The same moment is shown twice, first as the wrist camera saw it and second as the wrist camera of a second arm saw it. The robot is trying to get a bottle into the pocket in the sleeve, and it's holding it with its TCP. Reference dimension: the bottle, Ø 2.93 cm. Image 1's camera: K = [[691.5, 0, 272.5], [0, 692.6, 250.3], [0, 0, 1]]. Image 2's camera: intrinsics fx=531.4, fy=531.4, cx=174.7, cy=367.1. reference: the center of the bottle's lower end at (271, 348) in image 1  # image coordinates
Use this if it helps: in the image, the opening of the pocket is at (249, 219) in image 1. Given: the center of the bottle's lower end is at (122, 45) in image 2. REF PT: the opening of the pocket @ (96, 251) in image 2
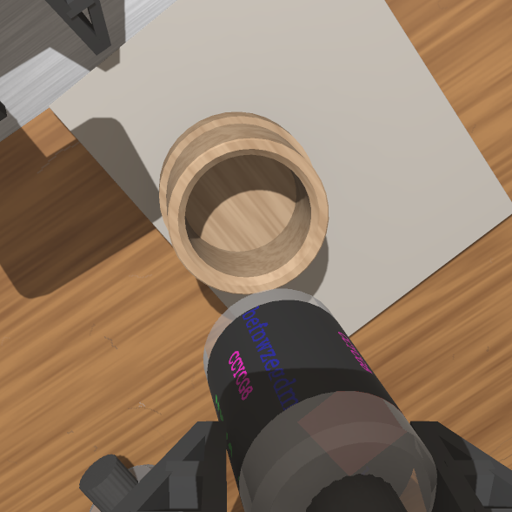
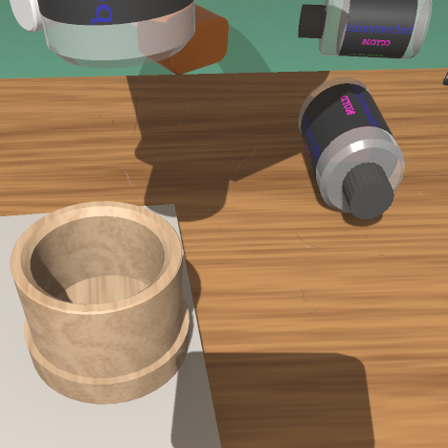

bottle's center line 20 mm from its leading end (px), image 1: (296, 401)
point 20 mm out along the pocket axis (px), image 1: (260, 244)
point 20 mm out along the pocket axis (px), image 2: (85, 177)
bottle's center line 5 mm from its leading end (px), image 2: (118, 16)
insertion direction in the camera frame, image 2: [0.00, 0.62, 0.79]
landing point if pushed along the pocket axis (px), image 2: (135, 217)
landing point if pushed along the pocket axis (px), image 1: (247, 277)

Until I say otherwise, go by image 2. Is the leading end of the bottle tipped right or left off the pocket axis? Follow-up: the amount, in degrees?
2 deg right

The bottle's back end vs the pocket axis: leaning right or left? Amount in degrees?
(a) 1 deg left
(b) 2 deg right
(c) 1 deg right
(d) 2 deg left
d

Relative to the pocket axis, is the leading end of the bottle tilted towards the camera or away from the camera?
towards

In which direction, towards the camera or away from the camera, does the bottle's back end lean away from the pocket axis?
away

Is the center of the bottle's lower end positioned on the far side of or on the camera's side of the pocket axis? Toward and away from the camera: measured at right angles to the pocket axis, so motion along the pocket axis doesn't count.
far side

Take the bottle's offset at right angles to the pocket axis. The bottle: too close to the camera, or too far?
Too far

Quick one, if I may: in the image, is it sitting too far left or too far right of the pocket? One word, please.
right

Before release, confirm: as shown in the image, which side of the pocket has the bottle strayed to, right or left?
Right
